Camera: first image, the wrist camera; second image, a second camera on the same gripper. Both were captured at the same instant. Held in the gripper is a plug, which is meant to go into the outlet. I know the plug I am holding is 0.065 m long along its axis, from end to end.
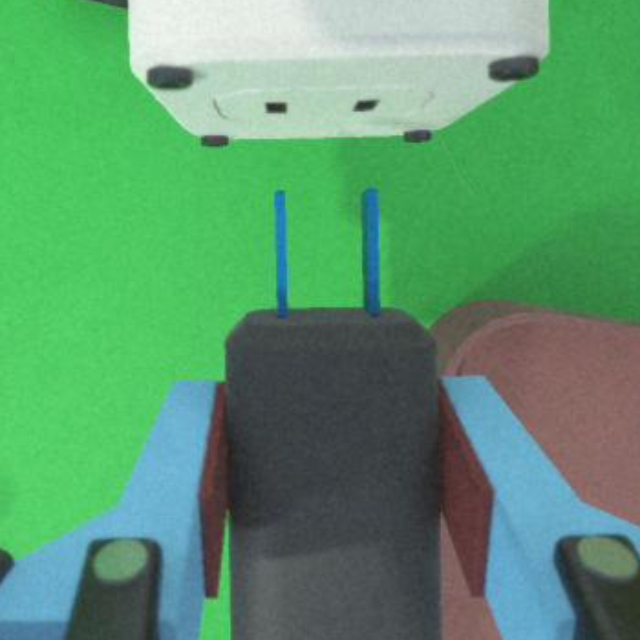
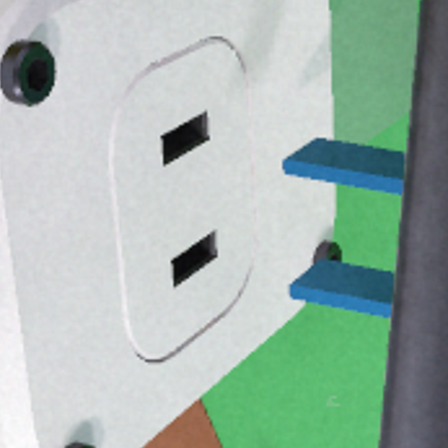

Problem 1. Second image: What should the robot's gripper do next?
It's lined up and straight, so guide it straight in.
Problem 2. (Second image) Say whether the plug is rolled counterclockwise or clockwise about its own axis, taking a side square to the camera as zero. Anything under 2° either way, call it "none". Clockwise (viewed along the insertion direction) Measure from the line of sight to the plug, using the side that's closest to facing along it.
counterclockwise
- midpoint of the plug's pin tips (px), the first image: [324, 190]
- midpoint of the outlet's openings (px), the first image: [321, 107]
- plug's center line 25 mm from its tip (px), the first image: [327, 365]
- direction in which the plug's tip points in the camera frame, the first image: [-0.02, -1.00, -0.01]
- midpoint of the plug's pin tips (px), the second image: [300, 217]
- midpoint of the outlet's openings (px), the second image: [190, 199]
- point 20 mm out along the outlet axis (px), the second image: [377, 234]
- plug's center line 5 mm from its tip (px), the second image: [347, 226]
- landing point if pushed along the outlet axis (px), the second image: [190, 196]
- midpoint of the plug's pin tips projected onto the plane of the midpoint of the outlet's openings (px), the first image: [322, 106]
